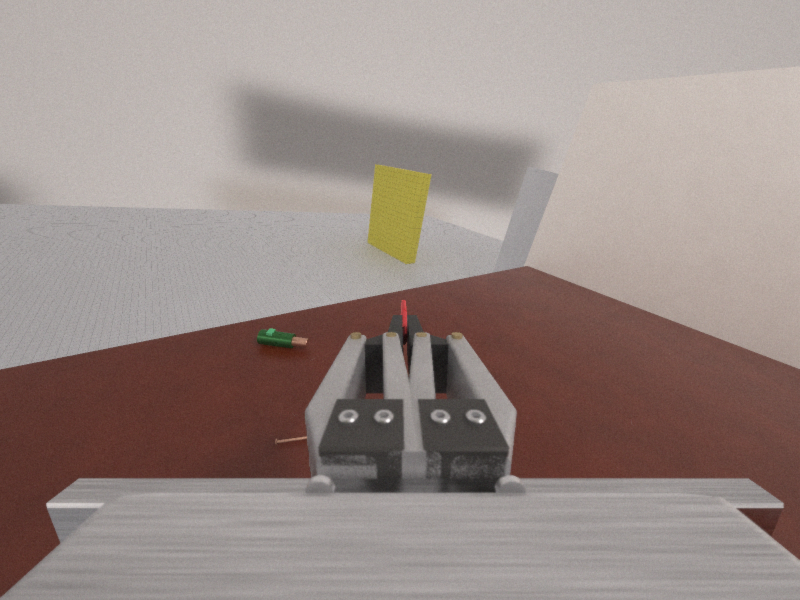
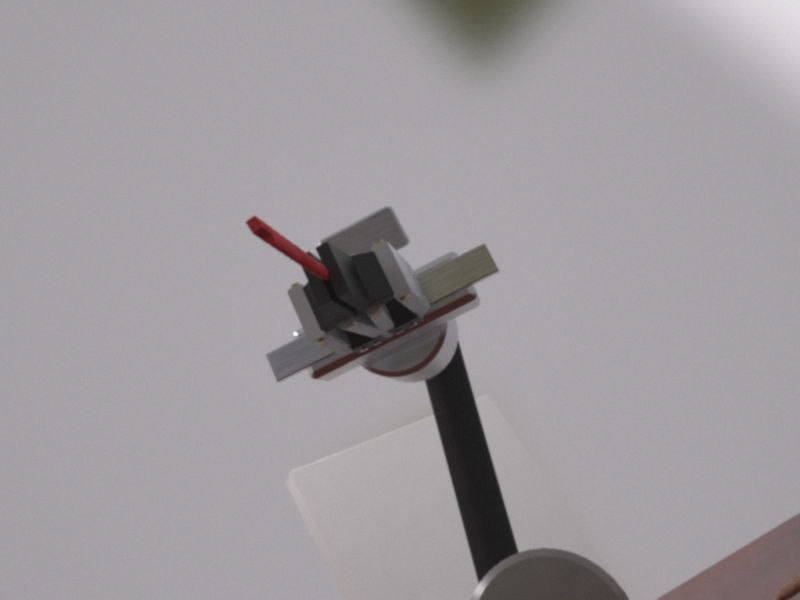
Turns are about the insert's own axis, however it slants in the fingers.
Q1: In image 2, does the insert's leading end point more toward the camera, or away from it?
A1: Toward
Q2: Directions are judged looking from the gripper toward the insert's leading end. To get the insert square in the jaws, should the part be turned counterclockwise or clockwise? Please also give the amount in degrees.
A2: Counterclockwise, 9 deg
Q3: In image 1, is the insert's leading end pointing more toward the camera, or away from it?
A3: Away
